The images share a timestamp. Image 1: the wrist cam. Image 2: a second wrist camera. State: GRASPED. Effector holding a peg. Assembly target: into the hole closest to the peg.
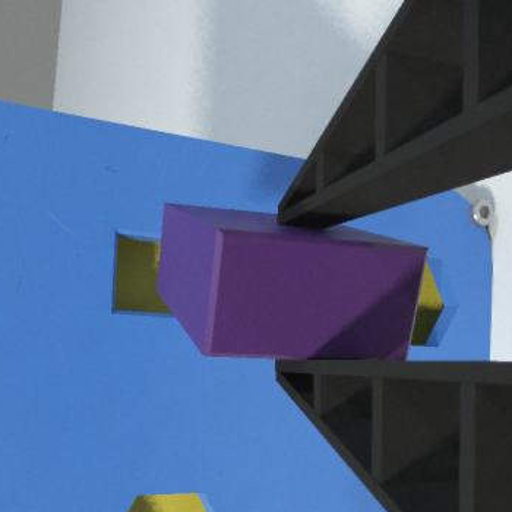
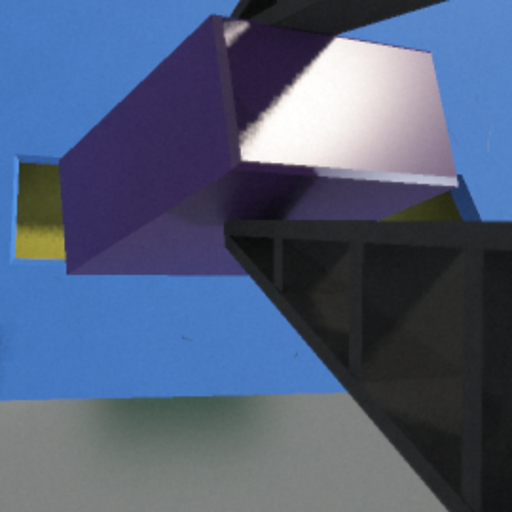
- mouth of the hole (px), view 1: [180, 277]
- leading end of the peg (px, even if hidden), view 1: [235, 253]
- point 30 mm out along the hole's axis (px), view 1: [243, 258]
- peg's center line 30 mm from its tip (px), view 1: [293, 286]
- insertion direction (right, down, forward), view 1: [-0.41, 0.00, 0.91]
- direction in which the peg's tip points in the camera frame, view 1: [-0.24, -0.28, 0.93]
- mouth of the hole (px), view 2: [101, 213]
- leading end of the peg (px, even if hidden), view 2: [154, 221]
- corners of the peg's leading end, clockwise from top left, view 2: [61, 167], [228, 179], [240, 272], [69, 270]
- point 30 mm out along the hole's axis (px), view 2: [161, 212]
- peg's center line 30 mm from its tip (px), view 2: [287, 138]
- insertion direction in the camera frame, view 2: [-0.32, 0.01, 0.95]
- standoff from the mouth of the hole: 2.68 cm
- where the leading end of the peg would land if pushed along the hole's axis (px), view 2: [101, 221]
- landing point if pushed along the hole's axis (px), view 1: [180, 271]
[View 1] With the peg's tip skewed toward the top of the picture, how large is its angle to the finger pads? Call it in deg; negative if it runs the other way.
17
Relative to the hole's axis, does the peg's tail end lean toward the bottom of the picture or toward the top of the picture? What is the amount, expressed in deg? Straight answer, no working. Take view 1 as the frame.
down, 12°
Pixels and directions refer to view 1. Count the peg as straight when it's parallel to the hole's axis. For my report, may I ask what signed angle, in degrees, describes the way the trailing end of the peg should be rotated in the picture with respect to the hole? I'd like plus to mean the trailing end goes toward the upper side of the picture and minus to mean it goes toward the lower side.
+12°
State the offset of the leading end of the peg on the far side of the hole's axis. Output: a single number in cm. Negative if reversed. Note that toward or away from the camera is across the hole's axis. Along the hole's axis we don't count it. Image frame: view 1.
0.04
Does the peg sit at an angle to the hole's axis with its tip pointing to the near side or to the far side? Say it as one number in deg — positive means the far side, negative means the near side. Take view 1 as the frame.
15
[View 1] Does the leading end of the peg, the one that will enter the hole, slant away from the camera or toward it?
away
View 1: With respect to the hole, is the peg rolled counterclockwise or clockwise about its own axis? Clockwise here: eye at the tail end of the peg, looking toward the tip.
counterclockwise
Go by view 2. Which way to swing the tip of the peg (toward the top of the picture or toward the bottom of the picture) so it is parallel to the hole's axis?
up
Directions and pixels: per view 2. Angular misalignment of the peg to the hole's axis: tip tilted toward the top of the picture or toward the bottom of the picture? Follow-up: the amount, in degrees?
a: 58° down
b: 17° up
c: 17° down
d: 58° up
c
